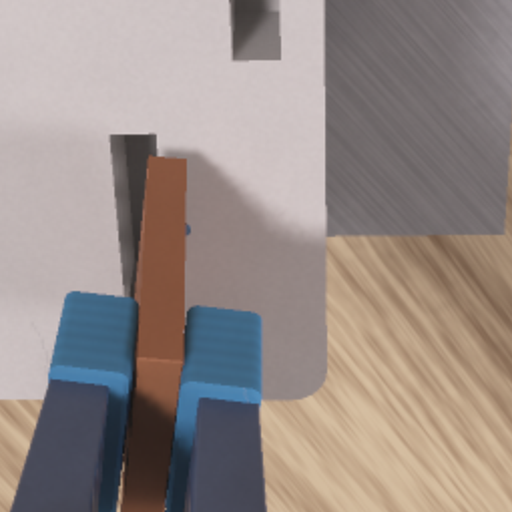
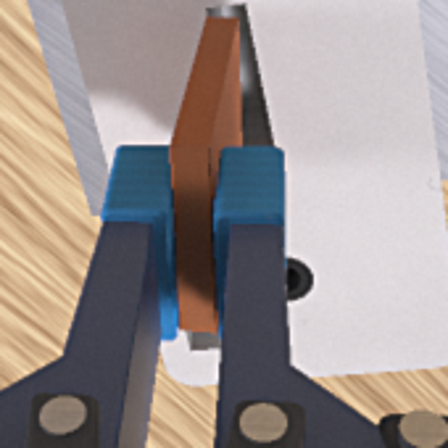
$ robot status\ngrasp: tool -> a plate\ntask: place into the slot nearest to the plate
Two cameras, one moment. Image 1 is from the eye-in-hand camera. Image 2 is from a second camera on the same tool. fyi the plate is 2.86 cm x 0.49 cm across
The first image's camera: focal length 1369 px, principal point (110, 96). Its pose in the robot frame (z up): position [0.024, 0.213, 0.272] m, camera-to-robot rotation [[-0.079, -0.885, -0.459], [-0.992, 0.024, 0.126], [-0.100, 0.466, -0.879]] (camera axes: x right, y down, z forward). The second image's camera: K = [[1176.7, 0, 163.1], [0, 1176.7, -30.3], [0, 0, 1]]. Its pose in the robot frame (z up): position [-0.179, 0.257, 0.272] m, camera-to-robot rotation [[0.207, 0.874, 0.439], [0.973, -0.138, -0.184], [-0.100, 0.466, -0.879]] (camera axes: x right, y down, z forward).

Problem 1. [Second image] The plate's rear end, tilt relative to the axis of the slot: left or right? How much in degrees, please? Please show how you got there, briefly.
Leading end at (225, 98)
30 mm back along its center line: (201, 209)
If it were straight, that would be at (213, 224)
The difference has a component of 13.2 px left
At about 7.5 px/mm, that's 13.2 / 7.5 = 1.8 mm
Its rear end leans asin(1.8 / 30) = 3° that way, so its leading end points right
Answer: left, 3 deg
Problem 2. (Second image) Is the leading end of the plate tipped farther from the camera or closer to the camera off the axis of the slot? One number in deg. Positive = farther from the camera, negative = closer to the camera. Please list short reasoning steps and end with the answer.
If it were straight, the plate would be seen about 34° from end-on
It's seen about 30° from end-on
Its rear end leans 34 - 30 = 4° closer to the camera, so its leading end points farther from the camera
Answer: 4
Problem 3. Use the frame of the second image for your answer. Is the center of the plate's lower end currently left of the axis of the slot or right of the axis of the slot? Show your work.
Leading end at (225, 98), slot at (243, 86)
Gap along the axis ≈ 3.1 mm
Pushed straight in, it lands at (226, 87)
Its miss has a component of 16.6 px left
Scale that way ≈ 6.33 px/mm
Offset = 16.6 / 6.33 = 2.6 mm
Answer: left
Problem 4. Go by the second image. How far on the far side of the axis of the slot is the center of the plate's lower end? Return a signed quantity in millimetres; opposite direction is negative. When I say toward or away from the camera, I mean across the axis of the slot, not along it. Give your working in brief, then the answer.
The second image: leading end at (225, 98), slot at (243, 86)
The first image: leading end at (158, 242), slot at (140, 229)
Let g be the gap along the axis, d the offset away from the second image's camera, and s the offset to the right in the second image
s ≈ -2.6 mm
In the second image it looks 2.1 mm out along the axis: 0.55 g + 0.83 d + 0.01 s = 2.1
In the first image it looks 1.4 mm out along the axis: 0.55 g - 0.83 d - 0.05 s = 1.4
Solving: g = 3.1 mm, d = 0.5 mm
Answer: 0.5
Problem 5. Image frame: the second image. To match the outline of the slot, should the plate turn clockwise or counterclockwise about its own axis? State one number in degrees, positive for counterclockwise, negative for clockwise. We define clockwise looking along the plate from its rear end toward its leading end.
9
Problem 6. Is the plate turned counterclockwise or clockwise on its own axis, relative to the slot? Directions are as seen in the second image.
clockwise
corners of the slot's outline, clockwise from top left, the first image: (109, 134), (156, 133), (169, 317), (125, 317)
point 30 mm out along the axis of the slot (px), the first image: (119, 370)
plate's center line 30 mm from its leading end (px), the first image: (151, 405)
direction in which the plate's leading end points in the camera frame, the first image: [0.06, -0.54, 0.84]
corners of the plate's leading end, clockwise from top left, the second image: (206, 15), (238, 16), (243, 177), (212, 175)
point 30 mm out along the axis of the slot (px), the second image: (234, 208)
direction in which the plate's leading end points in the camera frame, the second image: [0.15, -0.39, 0.91]
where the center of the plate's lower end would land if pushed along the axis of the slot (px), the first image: (159, 230)
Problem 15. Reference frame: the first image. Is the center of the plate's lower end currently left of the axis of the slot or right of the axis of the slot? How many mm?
right, 2.6 mm
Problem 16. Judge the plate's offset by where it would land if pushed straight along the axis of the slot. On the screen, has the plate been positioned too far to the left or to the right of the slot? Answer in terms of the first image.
It has been positioned too far to the right.
